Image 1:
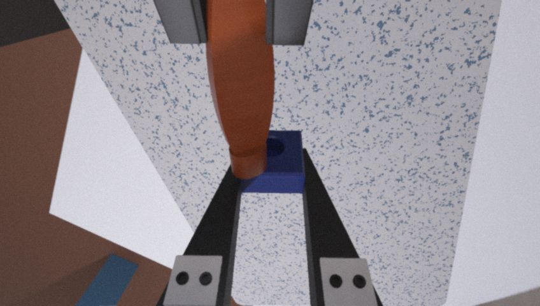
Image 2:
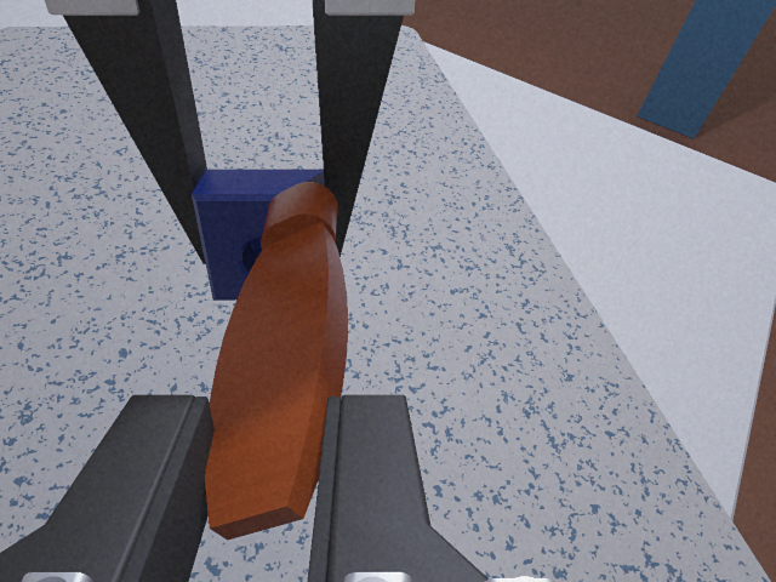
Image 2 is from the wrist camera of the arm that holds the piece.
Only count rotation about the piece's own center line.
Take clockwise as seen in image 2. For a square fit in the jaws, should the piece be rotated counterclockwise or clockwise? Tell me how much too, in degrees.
clockwise, 27.5°
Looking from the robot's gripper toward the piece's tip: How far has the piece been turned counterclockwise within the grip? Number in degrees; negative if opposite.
27.5
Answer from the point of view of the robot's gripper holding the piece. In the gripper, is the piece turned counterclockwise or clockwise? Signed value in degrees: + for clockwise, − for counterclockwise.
-27.5
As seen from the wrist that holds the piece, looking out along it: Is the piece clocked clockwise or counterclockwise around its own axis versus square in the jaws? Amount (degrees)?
counterclockwise, 27.5°
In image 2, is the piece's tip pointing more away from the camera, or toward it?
away
